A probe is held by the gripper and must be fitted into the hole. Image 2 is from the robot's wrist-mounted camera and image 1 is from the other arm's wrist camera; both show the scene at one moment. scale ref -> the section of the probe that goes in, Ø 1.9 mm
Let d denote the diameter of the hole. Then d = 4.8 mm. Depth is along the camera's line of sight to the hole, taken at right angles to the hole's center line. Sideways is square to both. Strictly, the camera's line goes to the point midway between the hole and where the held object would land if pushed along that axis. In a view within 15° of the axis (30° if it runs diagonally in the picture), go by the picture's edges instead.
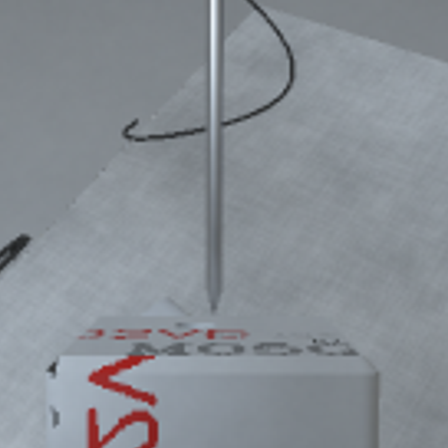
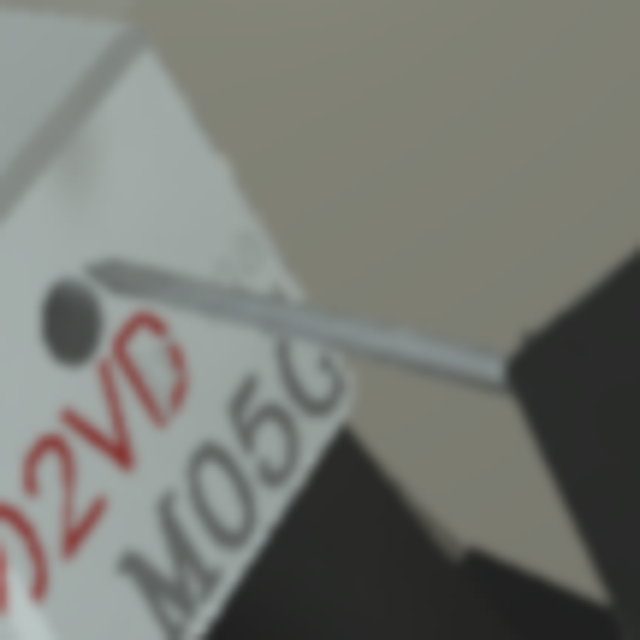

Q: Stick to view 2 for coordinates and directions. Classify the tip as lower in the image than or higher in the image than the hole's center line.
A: Higher
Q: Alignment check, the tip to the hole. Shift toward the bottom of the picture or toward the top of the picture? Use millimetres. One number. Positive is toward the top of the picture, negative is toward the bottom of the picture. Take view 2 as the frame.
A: -2.9
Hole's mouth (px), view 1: x=195, y=325
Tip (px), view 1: x=214, y=313
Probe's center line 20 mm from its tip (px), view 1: x=214, y=130
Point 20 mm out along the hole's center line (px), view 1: x=195, y=137
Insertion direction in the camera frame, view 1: [0.00, 1.00, 0.06]
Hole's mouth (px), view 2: x=72, y=321
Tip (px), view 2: x=83, y=268
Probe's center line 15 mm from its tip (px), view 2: x=269, y=314
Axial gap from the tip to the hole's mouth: 1.0 mm
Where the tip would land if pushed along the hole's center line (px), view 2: x=72, y=265
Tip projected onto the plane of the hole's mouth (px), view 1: x=214, y=322
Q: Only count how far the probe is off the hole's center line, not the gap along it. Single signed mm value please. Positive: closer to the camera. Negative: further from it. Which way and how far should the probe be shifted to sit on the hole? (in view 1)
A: 2.1
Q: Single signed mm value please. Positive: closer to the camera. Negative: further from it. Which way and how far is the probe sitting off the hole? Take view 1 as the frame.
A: -2.1
